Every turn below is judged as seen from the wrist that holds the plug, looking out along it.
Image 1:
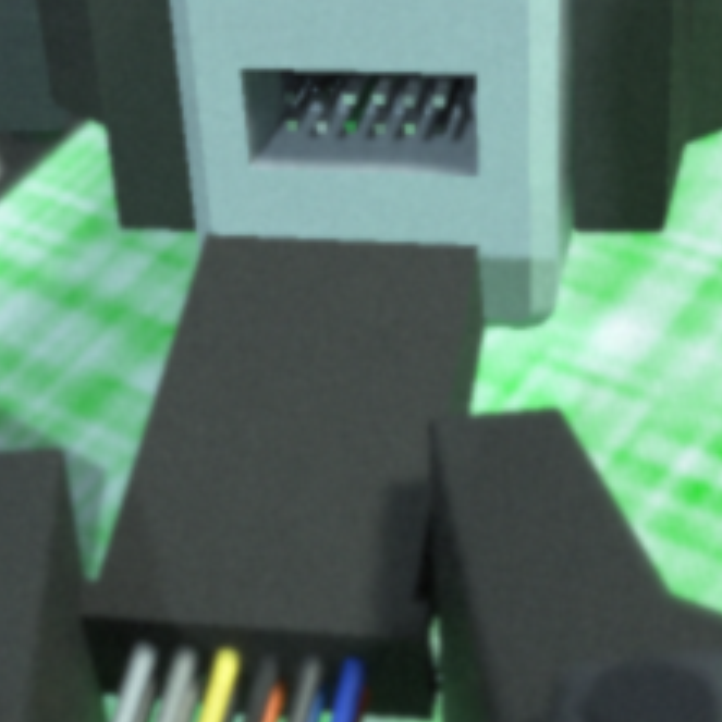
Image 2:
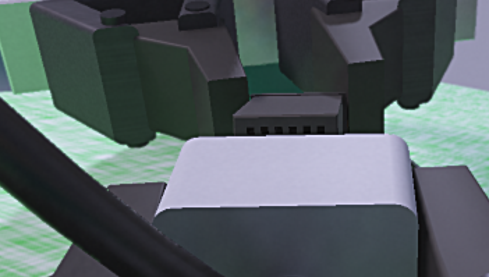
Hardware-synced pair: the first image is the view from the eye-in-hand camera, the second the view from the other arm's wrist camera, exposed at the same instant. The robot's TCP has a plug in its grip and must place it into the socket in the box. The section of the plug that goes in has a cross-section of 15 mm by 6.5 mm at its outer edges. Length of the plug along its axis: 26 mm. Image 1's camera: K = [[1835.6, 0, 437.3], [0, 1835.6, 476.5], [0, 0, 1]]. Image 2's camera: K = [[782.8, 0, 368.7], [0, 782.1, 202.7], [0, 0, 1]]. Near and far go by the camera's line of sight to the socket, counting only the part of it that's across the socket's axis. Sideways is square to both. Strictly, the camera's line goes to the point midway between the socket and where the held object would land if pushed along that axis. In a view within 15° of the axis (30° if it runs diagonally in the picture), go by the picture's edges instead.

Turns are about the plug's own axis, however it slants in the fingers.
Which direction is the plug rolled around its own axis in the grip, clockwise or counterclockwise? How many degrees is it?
Counterclockwise, 5 degrees
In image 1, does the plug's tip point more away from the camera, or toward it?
Away
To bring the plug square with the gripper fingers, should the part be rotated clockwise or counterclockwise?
Clockwise
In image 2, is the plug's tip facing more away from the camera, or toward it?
Toward
